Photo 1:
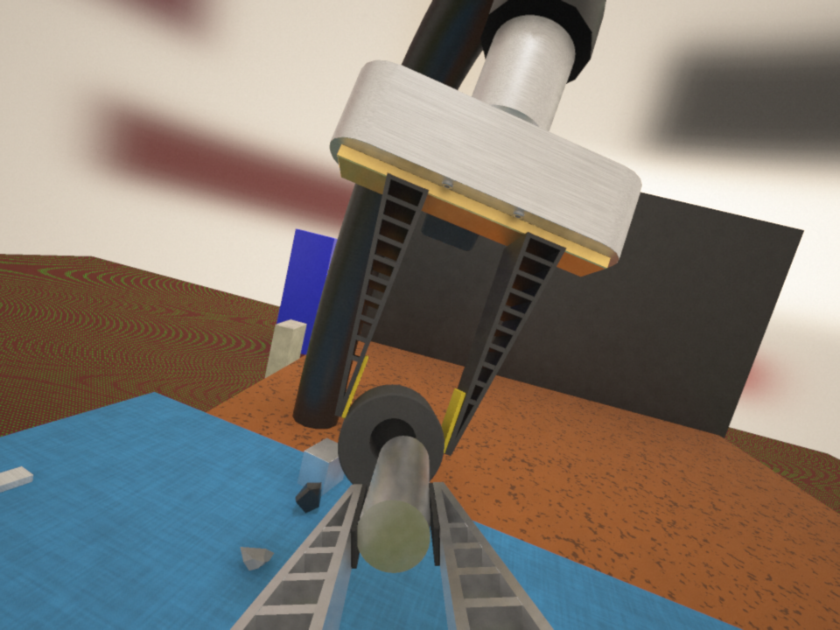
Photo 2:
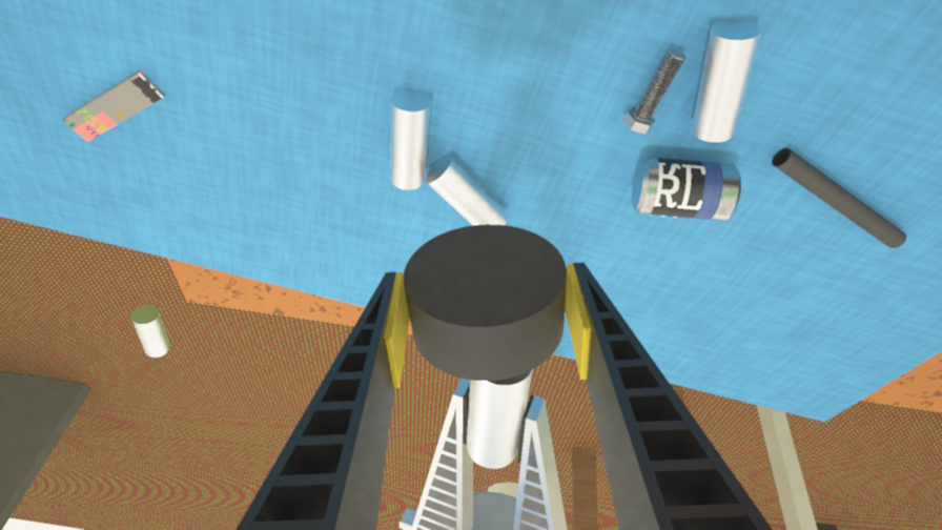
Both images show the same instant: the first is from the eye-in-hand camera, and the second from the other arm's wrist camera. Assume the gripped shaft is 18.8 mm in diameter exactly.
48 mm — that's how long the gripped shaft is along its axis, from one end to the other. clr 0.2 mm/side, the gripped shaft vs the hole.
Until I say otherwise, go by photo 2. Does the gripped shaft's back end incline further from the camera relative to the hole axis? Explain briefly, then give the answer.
Tip at (502, 360)
30 mm back along its center line: (496, 416)
If it were straight, that would be at (505, 421)
The difference has a component of 4.9 px further from the camera
At about 2.45 px/mm, that's 4.9 / 2.45 = 2.0 mm
Its back end leans asin(2.0 / 30) = 4° that way, so its tip points nearer to the camera
So: yes

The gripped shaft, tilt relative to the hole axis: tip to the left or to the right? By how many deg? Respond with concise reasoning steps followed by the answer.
Tip at (502, 360)
30 mm back along its center line: (496, 416)
If it were straight, that would be at (505, 421)
The difference has a component of 9.0 px to the left
At about 2.96 px/mm, that's 9.0 / 2.96 = 3.0 mm
Its back end leans asin(3.0 / 30) = 6° that way, so its tip points to the right
So: right, 6°

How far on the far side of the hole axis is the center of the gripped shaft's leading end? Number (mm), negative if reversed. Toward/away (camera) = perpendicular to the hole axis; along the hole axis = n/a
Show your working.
Photo 2: tip at (502, 360), hole at (487, 329)
Photo 1: tip at (403, 460), hole at (393, 441)
Let g be the gap along the axis, d the offset away from photo 2's camera, and s the offset to the right in photo 2
s ≈ 4.1 mm
In photo 2 it looks 9.5 mm out along the axis: 0.71 g - 0.7 d + 0.01 s = 9.5
In photo 1 it looks 7.3 mm out along the axis: 0.31 g + 0.84 d + 0.44 s = 7.3
Solving: g = 14.5 mm, d = 1.2 mm
So: +1.2
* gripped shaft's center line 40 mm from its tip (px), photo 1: (395, 519)
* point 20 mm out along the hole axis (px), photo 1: (395, 459)
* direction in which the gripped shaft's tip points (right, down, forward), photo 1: [0.02, -0.03, 1.00]
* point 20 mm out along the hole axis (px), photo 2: (490, 375)
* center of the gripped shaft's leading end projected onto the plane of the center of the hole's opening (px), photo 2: (501, 326)
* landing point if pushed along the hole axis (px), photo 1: (401, 447)
